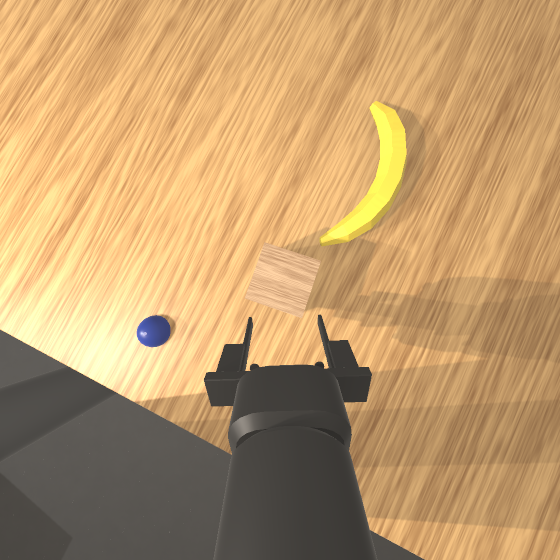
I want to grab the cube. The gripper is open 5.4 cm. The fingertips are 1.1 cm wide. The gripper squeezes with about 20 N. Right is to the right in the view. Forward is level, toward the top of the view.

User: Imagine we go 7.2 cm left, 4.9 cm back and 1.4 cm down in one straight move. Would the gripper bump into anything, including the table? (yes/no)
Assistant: no
